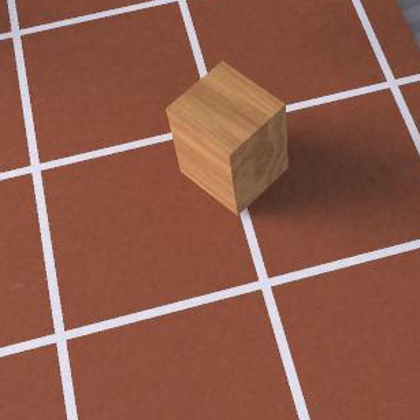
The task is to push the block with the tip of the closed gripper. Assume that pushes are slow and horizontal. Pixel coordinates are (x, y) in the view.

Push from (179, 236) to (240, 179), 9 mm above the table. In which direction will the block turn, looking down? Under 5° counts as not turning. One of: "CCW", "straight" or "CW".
CCW
